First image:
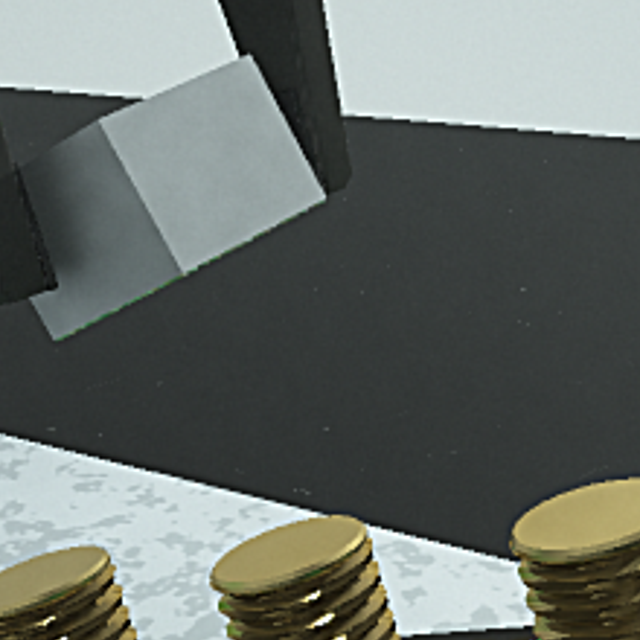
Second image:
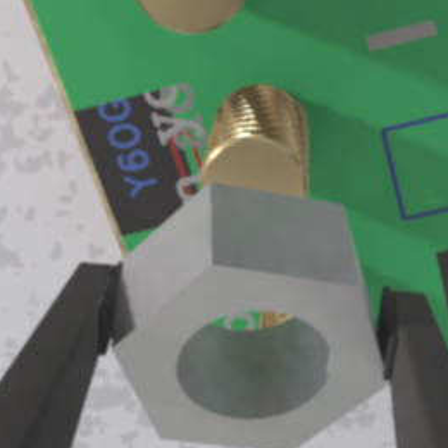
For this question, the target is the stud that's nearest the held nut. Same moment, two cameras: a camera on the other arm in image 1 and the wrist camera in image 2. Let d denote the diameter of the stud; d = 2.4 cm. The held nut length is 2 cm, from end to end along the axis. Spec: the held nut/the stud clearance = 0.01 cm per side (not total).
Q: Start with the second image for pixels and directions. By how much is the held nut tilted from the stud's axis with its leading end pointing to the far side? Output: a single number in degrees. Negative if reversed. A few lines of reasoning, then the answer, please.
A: If it were straight, the held nut would be seen about 31° from end-on
It's seen about 42° from end-on
Its back end leans 42 - 31 = 11° to the far side, so its leading end points to the near side
Answer: -11
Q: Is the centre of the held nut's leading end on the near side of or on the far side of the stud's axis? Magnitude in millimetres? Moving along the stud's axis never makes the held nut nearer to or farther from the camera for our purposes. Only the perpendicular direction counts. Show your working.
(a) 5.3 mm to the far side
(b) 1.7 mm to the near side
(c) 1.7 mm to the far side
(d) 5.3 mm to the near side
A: The second image: leading end at [248, 280], stud at [253, 187]
The first image: leading end at [199, 266], stud at [287, 547]
Let g be the gap along the axis, d the offset away from the second image's camera, and s the offset to the right in the second image
s ≈ 1.1 mm
In the second image it looks 16.1 mm out along the axis: 0.42 g + 0.91 d - 0.01 s = 16.1
In the first image it looks 39.3 mm out along the axis: 0.95 g + 0.26 d - 0.17 s = 39.3
Solving: g = 42.0 mm, d = -1.7 mm
Answer: b
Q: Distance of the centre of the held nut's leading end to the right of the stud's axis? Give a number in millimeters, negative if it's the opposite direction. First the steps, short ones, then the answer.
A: Leading end at [248, 280], stud at [253, 187]
Gap along the axis ≈ 41.9 mm
Pushed straight on, it lands at [259, 181]
Its miss has a component of 5.2 px right
Scale that way ≈ 4.64 px/mm
Offset = 5.2 / 4.64 = 1.1 mm
Answer: 1.1
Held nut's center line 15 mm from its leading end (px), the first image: [144, 166]
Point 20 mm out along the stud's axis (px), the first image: [246, 415]
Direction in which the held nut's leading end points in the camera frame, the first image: [0.46, 0.88, 0.15]
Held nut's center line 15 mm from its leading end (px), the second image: [253, 342]
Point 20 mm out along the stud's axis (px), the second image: [248, 229]
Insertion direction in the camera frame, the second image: [0.00, -0.42, 0.91]
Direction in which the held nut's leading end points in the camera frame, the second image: [-0.09, -0.59, 0.80]
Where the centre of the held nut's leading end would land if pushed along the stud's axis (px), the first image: [288, 551]
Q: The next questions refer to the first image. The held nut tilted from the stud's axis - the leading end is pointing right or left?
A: Right
